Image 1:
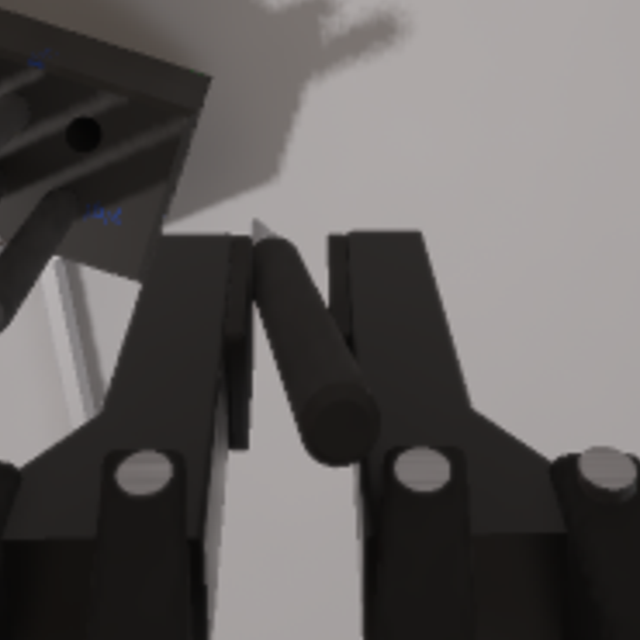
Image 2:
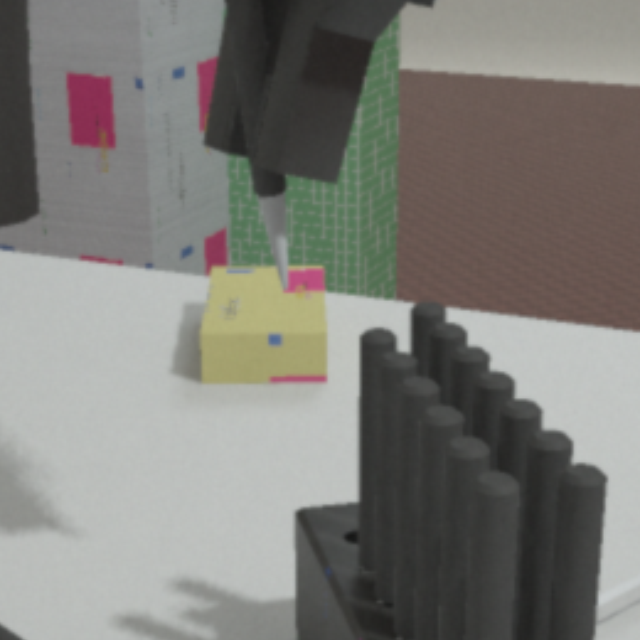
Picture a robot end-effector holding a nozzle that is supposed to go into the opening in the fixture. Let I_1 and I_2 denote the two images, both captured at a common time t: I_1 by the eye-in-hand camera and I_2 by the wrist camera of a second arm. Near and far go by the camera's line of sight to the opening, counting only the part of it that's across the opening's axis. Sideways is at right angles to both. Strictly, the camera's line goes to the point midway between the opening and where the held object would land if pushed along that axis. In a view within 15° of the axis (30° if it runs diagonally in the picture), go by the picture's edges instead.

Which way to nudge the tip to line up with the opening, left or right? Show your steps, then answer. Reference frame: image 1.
Tip at [255, 222], opening at [83, 134]
Gap along the axis ≈ 42.3 mm
Pushed straight in, it lands at [266, 144]
Its miss has a component of 170.5 px right
Scale that way ≈ 5.78 px/mm
Offset = 170.5 / 5.78 = 29.5 mm
So: Left

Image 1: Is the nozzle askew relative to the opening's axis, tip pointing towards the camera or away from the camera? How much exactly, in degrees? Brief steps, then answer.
Tip at [255, 222]
50 mm back along its center line: [312, 357]
If it were straight, that would be at [231, 394]
The difference has a component of 64.2 px towards the camera
At about 10.59 px/mm, that's 64.2 / 10.59 = 6.1 mm
Its rear end leans asin(6.1 / 50) = 7° that way, so its tip points away from the camera
So: Away, 7°

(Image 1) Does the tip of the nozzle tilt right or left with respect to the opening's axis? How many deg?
Left, 6°

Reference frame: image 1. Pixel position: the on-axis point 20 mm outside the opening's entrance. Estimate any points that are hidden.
[58, 166]

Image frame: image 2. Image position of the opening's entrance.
[359, 537]

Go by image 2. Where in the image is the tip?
[285, 289]

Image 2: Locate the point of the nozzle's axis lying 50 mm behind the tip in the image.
[247, 34]

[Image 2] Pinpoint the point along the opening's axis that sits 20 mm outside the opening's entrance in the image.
[360, 444]

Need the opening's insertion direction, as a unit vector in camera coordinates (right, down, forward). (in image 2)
[0.00, 0.91, 0.41]

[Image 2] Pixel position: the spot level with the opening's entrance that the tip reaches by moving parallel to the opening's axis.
[288, 479]

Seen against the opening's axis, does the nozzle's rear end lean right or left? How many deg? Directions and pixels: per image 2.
Left, 8°

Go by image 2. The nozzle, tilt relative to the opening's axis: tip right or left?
Right
